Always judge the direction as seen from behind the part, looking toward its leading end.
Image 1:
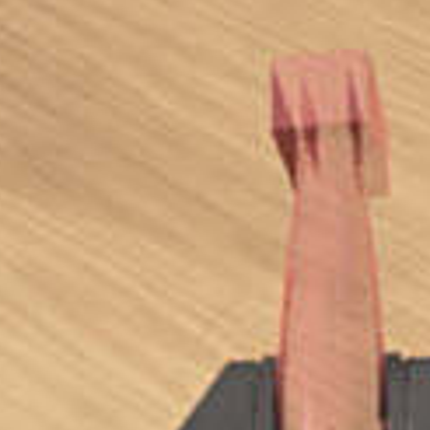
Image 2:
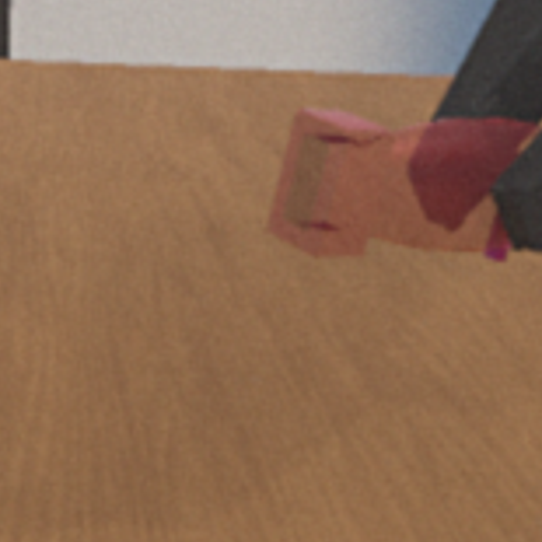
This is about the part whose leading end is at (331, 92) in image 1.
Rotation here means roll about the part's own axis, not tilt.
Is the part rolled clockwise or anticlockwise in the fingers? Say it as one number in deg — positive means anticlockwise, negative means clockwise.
7

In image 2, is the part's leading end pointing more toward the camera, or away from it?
toward
